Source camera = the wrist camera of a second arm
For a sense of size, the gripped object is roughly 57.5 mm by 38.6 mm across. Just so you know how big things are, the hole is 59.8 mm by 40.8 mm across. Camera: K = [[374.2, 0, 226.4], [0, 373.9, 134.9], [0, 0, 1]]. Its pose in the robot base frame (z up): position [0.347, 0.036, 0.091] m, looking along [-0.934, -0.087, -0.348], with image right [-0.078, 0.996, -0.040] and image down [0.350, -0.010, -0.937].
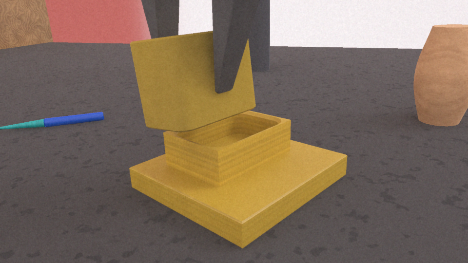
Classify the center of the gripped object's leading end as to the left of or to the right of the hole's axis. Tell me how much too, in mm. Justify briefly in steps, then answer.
Lower end at (202, 116), hole at (228, 125)
Gap along the axis ≈ 13.0 mm
Pushed straight in, it lands at (204, 138)
Its miss has a component of 25.2 px left
Scale that way ≈ 1.66 px/mm
Offset = 25.2 / 1.66 = 15.2 mm
=> 15.2 mm left
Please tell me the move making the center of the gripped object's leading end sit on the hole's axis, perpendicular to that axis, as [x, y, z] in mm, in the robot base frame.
[-21.2, 12.7, 0.0]
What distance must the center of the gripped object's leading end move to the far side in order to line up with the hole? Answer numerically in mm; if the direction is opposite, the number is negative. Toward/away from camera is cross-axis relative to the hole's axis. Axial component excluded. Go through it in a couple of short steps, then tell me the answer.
Lower end at (202, 116), hole at (228, 125)
Gap along the axis ≈ 13.0 mm
Pushed straight in, it lands at (204, 138)
Its miss has a component of 11.0 px to the near side
Scale that way ≈ 0.56 px/mm
Offset = 11.0 / 0.56 = 19.6 mm
=> 19.6
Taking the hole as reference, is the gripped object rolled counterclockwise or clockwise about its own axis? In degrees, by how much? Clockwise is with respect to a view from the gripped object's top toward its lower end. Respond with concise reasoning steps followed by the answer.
Across its lower end, its midline runs from (162, 130) to (236, 105)
Matched to the hole, that would run from (162, 130) to (235, 105)
So it's rolled about 0°
=> 0°
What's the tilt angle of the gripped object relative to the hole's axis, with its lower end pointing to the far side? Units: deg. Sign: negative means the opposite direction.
-5
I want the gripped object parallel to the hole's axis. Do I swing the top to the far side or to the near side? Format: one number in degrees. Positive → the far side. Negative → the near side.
-5
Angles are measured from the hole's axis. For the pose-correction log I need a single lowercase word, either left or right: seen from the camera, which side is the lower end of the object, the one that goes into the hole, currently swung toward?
right
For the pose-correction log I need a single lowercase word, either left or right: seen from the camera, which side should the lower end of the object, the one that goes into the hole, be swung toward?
left
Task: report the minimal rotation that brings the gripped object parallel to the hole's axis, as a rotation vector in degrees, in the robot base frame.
[-5, 4, 0]
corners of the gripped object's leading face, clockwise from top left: (143, 127), (215, 104), (259, 106), (185, 133)
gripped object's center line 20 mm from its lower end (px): (197, 81)
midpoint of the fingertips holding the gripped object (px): (194, 82)
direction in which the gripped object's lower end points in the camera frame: [0.13, 0.95, 0.27]
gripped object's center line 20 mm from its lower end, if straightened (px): (200, 81)
